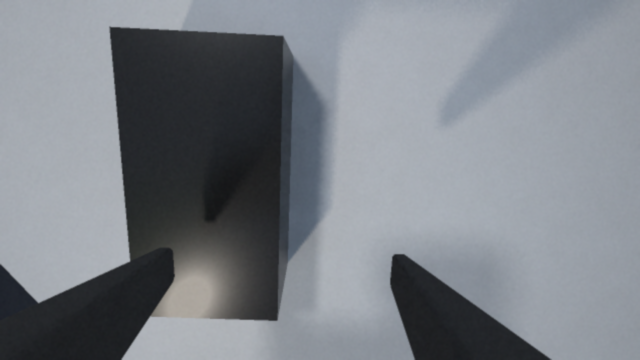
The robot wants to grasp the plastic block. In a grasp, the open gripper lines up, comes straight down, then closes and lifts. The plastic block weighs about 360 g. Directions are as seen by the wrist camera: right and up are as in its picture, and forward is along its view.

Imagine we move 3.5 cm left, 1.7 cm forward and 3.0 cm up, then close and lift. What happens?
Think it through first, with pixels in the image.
Open fingertips: [104, 178] and [295, 184]
Their height above the table: 5.1 cm
Way in: clear.
The fingers overlap it by 0.3 cm from their tips.
Width at the pads: 6.1 cm
Once gripped, the pads press on it head-on.
Weight: about 360 g
Center of mass: [221, 174], 0.3 cm horizontally from the middle of where it's gripped
The pads can hold that.
Answer: It's held firmly, and lifts cleanly.
